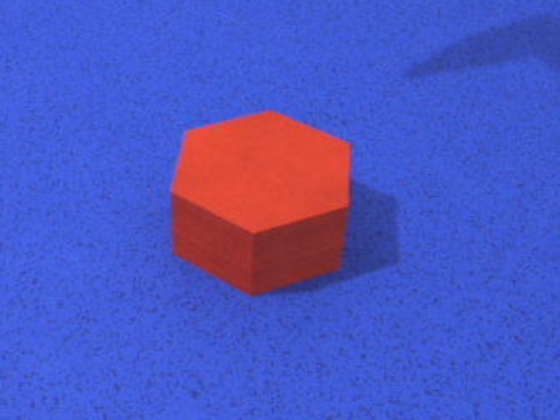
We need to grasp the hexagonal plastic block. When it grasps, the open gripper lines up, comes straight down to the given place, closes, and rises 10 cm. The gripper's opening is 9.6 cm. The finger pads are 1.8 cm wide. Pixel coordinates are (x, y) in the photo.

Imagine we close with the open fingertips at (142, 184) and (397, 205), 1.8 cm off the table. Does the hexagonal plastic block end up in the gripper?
Yes.
